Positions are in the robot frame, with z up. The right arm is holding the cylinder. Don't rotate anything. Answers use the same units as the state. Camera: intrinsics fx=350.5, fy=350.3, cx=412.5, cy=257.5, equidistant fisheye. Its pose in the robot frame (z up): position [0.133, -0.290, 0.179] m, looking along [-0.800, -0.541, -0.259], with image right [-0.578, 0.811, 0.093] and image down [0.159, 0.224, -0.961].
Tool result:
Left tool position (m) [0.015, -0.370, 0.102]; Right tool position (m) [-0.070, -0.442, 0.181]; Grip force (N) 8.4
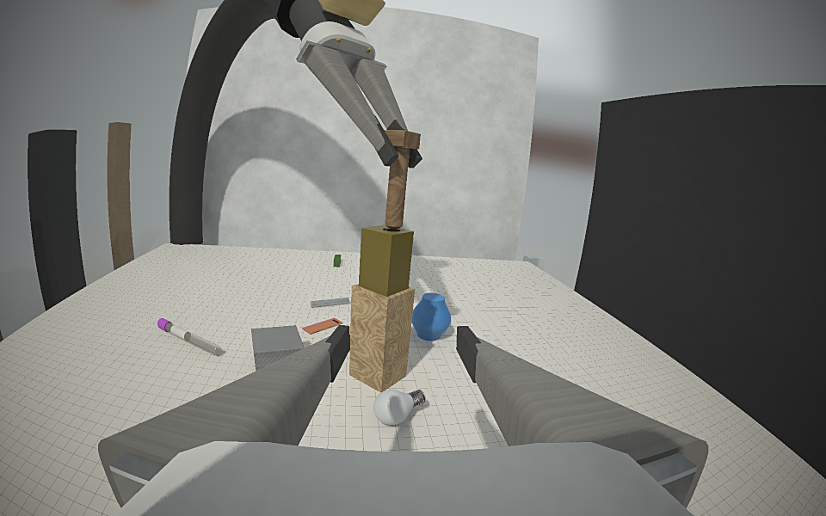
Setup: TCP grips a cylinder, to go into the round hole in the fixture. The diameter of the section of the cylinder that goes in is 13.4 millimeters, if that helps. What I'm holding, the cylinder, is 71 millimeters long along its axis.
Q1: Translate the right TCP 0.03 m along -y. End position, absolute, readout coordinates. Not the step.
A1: [-0.070, -0.472, 0.181]
